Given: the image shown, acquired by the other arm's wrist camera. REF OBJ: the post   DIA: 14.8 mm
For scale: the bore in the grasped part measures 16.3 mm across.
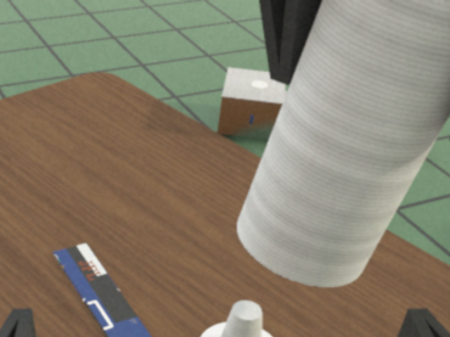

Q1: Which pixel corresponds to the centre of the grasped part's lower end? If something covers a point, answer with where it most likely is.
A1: (299,244)

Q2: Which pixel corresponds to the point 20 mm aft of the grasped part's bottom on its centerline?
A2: (355,124)

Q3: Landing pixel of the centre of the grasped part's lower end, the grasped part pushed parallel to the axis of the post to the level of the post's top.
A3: (287,294)

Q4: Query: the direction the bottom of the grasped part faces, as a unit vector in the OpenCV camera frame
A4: [-0.22, 0.73, 0.65]

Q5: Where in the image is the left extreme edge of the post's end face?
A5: (232,307)

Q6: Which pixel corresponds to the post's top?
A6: (247,310)

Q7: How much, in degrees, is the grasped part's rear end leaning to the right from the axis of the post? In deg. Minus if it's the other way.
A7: 10

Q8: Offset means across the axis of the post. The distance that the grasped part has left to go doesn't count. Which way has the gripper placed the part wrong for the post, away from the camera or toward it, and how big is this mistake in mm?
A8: Away from the camera, 5.7 mm.

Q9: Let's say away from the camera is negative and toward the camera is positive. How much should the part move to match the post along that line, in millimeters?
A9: +5.7 mm
